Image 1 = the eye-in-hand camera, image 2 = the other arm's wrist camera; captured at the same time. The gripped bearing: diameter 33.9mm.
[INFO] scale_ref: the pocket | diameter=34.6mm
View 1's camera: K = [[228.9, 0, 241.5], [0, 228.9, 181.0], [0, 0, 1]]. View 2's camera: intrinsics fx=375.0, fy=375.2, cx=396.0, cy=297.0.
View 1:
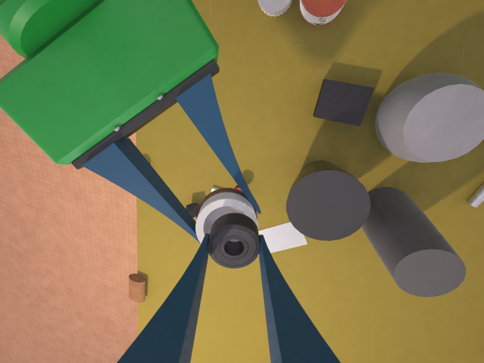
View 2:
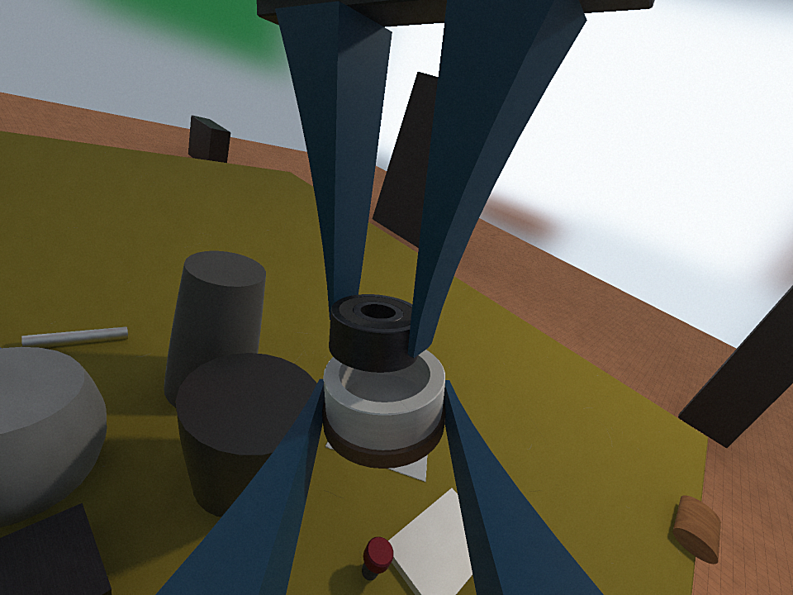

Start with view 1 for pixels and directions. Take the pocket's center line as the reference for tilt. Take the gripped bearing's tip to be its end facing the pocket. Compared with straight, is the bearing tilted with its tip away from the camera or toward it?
It's tilted with its tip toward the camera.
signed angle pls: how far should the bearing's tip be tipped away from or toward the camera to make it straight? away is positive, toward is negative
+6.9°
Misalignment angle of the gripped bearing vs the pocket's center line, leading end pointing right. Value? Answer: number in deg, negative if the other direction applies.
2.1
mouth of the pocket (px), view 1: (227, 228)
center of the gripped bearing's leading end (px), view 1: (234, 234)
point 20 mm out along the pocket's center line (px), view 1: (226, 242)
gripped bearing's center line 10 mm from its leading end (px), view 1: (234, 242)
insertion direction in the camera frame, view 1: [-0.05, -0.25, 0.97]
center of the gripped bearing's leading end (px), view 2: (374, 347)
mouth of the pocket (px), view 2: (384, 371)
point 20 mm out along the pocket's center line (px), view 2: (385, 325)
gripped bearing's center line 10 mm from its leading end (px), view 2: (376, 323)
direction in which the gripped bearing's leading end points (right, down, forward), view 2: [-0.12, 0.93, 0.36]
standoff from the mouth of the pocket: 8 mm
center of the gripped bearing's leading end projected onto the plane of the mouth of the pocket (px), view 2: (374, 365)
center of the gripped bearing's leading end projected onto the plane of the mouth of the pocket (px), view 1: (234, 228)
